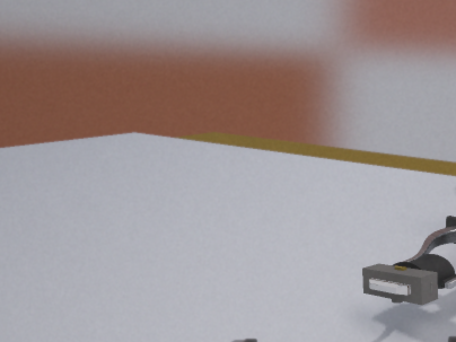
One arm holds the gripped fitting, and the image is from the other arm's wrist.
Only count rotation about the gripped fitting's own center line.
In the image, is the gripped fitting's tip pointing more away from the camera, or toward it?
toward
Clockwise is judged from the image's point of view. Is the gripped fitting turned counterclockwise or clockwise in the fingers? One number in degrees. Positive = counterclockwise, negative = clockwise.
9.7
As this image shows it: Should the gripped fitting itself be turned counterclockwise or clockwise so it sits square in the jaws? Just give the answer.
clockwise
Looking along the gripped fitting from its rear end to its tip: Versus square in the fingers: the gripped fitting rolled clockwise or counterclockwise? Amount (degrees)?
clockwise, 9.7°
